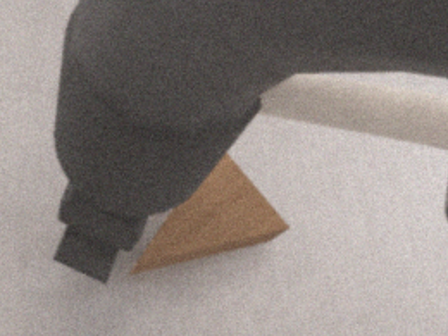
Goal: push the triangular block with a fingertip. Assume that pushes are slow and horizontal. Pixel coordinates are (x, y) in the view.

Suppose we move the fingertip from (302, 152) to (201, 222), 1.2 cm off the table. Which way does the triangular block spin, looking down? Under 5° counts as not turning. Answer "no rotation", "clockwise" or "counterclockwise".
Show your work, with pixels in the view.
In the view, it goes mostly left.
The center of mass is at (208, 217).
The push's line passes through the center of mass.
Pushing left, through the center of mass, slides it with almost no turn.
Answer: no rotation
